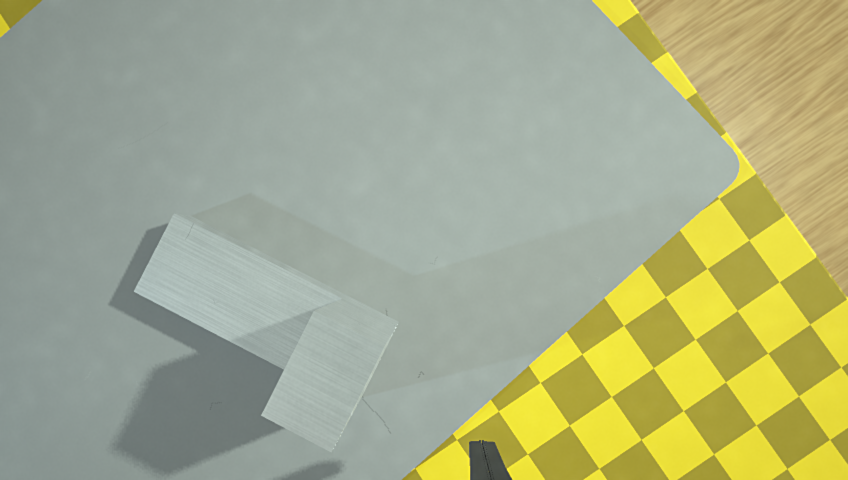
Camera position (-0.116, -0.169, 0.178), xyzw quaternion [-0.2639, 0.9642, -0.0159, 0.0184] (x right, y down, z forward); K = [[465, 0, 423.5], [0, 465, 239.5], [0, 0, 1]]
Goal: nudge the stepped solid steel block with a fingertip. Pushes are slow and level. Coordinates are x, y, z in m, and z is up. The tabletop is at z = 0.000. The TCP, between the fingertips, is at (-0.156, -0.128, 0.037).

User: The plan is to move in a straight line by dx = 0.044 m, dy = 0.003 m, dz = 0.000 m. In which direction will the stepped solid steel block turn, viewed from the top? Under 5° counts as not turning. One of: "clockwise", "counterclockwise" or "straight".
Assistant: straight
